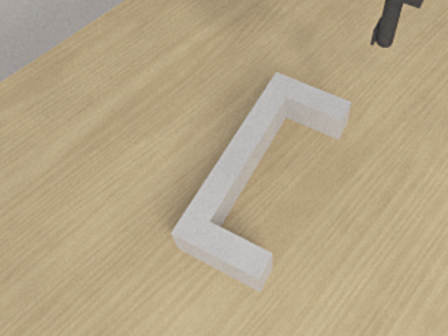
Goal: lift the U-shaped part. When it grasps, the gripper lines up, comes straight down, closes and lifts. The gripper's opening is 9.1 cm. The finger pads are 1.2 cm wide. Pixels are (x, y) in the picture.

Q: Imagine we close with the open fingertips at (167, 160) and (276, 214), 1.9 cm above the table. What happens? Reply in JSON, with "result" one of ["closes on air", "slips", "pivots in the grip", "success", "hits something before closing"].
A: {"result": "success"}
